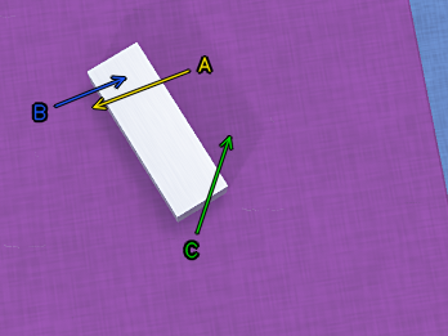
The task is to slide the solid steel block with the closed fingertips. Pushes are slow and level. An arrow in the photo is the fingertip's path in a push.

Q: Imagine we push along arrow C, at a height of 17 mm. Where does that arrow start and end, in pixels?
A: From [197, 232] to [229, 137]

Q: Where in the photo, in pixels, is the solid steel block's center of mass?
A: [157, 132]

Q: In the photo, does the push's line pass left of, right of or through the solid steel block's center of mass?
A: Right of it

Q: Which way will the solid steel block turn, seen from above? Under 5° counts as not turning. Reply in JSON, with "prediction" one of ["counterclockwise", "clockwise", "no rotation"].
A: {"prediction": "counterclockwise"}
